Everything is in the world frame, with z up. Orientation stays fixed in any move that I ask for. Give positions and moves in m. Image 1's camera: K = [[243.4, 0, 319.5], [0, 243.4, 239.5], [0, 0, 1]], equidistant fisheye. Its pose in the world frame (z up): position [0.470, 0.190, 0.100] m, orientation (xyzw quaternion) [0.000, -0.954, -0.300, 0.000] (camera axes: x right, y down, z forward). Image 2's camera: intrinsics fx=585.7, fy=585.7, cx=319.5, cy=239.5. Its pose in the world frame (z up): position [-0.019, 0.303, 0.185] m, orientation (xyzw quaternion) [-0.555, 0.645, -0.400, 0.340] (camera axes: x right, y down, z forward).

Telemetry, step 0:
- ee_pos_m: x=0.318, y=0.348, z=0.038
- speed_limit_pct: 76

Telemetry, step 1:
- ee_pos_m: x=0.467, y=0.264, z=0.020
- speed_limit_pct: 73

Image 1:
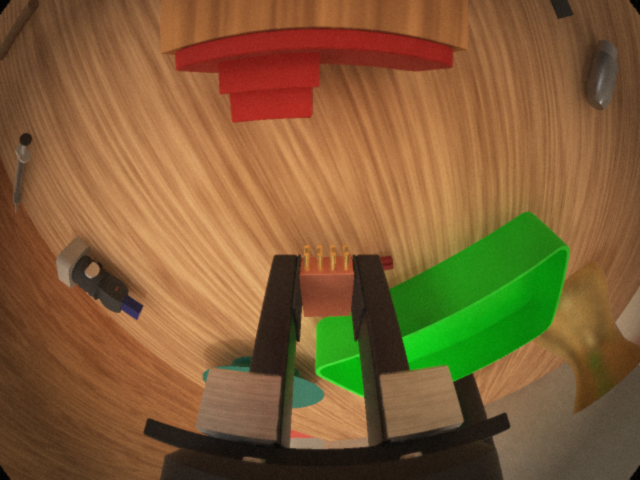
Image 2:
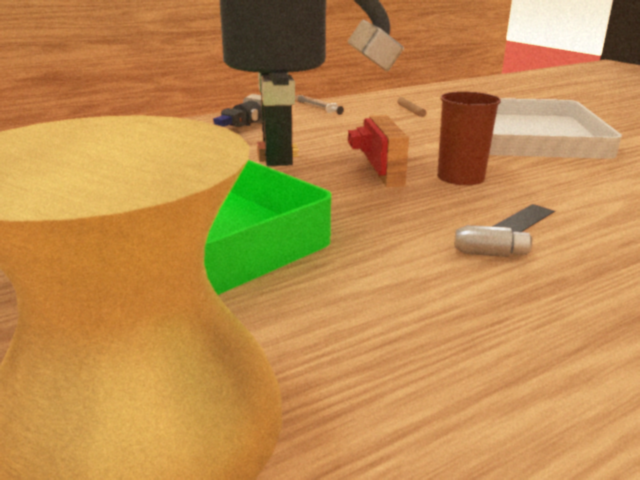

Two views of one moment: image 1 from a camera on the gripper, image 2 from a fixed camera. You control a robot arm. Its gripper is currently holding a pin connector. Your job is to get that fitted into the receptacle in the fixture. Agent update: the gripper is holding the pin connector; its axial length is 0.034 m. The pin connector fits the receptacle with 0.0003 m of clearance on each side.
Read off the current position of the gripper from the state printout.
x=0.467, y=0.264, z=0.020
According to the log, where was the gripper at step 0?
x=0.318, y=0.348, z=0.038
